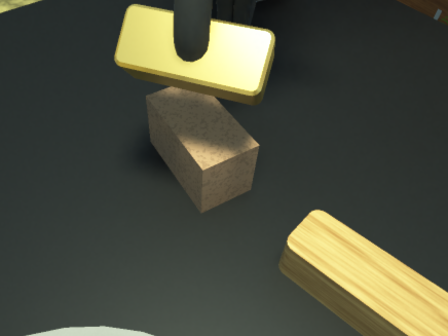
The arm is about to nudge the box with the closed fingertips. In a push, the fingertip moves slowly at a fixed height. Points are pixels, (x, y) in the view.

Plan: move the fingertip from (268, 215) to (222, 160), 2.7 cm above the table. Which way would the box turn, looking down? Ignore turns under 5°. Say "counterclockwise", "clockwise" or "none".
none
